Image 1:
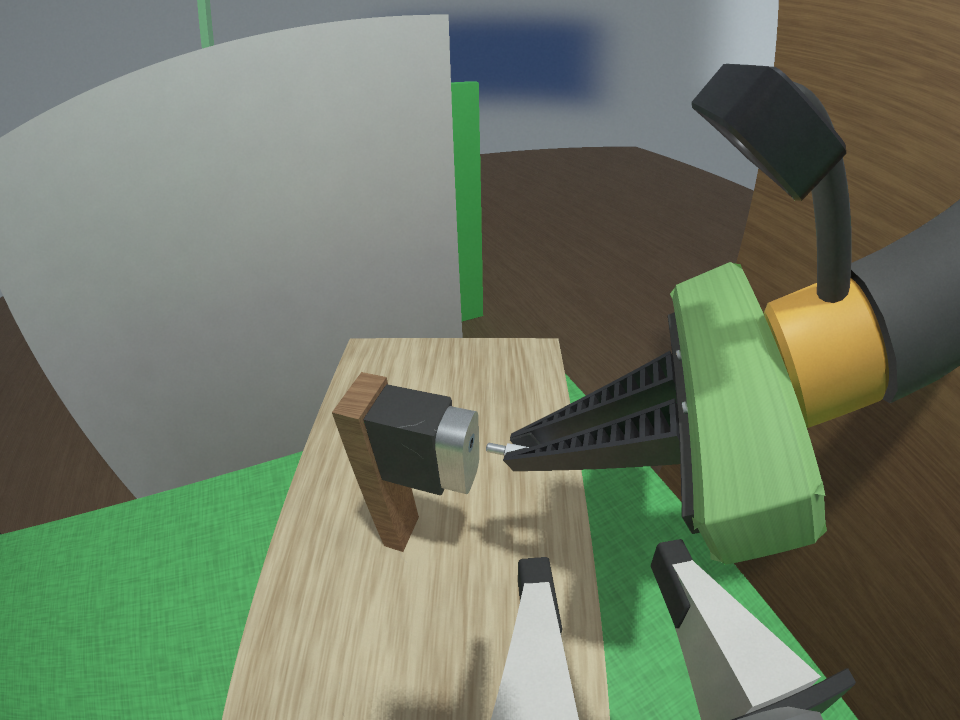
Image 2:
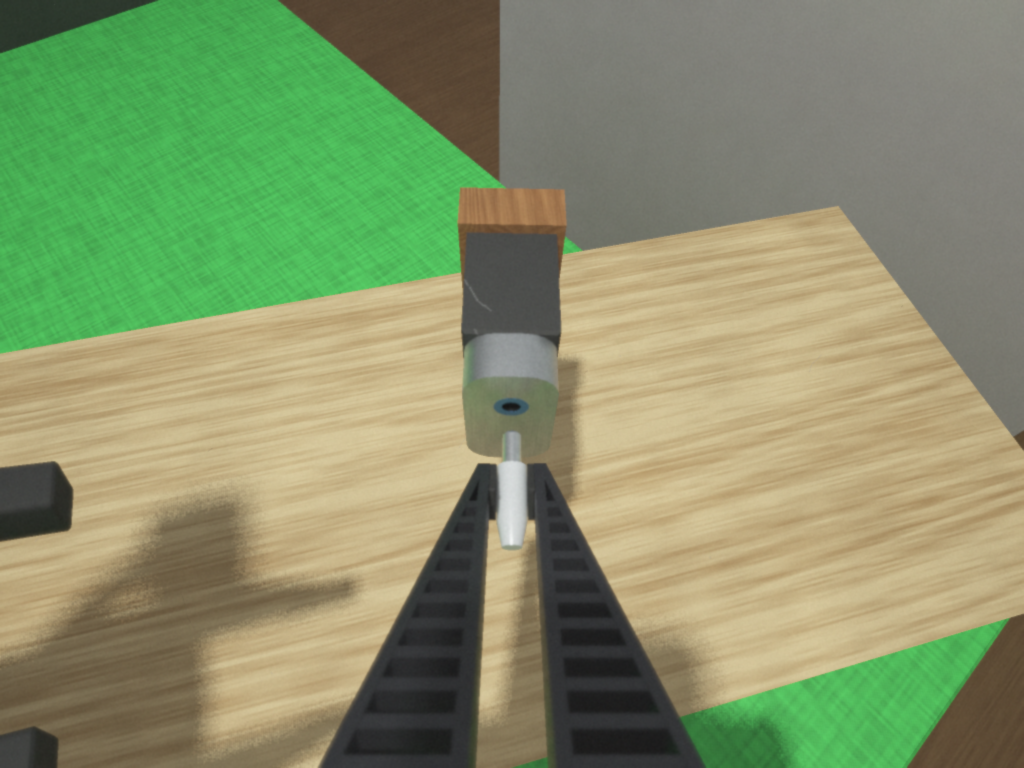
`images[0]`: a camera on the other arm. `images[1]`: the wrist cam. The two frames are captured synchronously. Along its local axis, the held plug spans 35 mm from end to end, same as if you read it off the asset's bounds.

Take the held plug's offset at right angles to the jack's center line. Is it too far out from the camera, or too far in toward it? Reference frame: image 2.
Too far out from the camera, 1 mm.

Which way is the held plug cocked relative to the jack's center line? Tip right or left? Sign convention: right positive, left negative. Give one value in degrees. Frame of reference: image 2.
0
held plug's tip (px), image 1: (486, 447)
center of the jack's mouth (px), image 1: (471, 443)
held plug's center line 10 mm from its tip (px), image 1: (504, 450)
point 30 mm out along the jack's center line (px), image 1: (524, 453)
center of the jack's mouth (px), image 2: (511, 406)
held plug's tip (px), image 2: (511, 433)
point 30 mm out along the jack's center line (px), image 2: (510, 499)
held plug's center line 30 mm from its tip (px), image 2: (511, 531)
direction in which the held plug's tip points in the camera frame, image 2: [0.00, -0.85, 0.52]
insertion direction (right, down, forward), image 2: [0.00, -0.85, 0.52]
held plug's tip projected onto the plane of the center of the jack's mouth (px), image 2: (512, 408)
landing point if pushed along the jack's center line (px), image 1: (471, 443)
